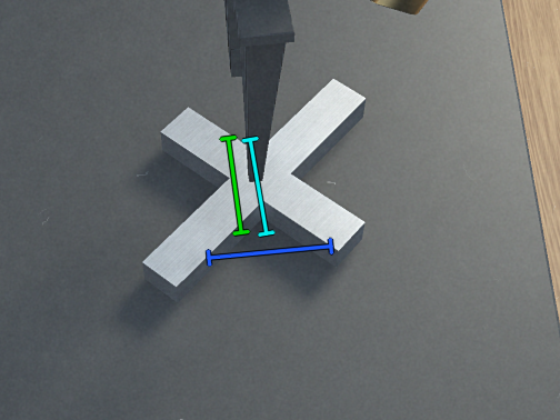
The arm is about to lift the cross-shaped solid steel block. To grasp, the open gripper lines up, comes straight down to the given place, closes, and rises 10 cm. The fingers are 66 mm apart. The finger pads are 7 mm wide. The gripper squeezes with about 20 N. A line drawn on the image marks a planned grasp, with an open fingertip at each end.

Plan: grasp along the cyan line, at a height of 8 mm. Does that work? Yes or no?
Yes
